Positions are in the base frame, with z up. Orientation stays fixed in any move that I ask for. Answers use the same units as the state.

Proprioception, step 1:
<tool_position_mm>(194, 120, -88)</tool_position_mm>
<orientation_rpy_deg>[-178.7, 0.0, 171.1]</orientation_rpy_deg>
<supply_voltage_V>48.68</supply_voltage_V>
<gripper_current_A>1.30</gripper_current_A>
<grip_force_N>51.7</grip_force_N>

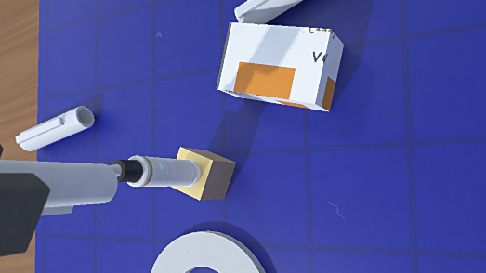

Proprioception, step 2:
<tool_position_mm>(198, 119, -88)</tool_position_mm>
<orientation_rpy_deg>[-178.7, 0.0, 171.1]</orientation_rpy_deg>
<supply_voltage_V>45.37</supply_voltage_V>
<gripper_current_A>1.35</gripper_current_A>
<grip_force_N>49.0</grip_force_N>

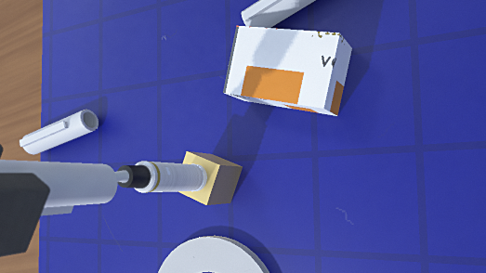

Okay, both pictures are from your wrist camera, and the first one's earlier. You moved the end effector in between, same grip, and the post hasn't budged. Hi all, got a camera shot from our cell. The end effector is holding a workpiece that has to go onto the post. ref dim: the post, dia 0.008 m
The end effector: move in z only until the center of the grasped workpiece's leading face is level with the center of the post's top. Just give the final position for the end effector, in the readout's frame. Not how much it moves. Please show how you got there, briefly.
Now at (198, 119, -88)
Move by (0, 0, -3)
x: 198 + 0 = 198
y: 119 + 0 = 119
z: -88 - 3 = -91
=> (198, 119, -91)
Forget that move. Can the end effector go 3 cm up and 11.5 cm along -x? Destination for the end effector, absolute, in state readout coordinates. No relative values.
(83, 119, -58)
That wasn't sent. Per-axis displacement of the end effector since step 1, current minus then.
(4, -1, 0)
